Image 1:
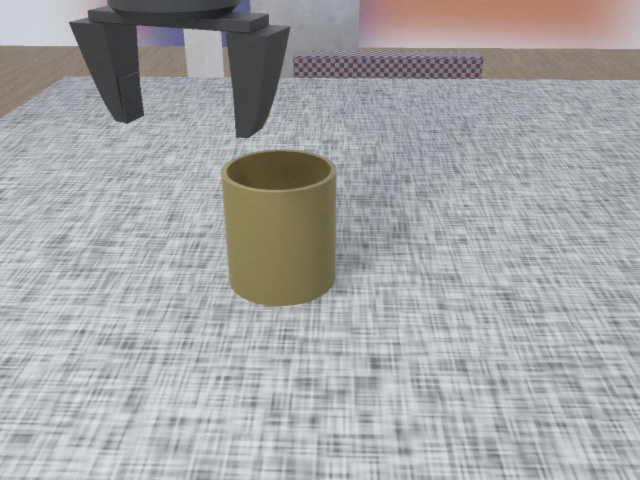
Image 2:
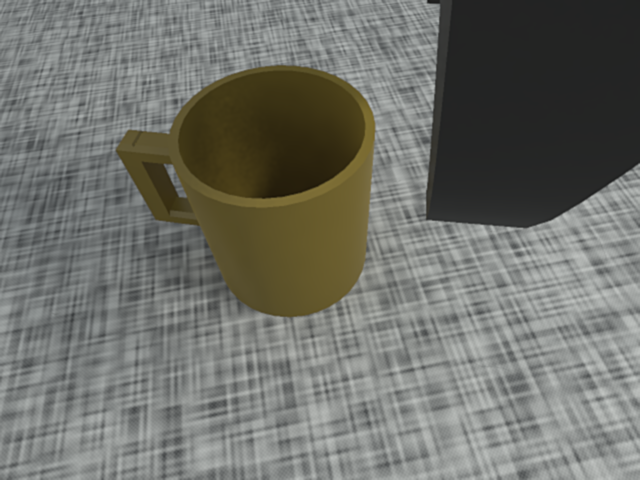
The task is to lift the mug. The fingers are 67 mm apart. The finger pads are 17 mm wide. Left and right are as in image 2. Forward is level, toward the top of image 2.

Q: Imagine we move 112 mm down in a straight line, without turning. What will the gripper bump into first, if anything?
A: The mug
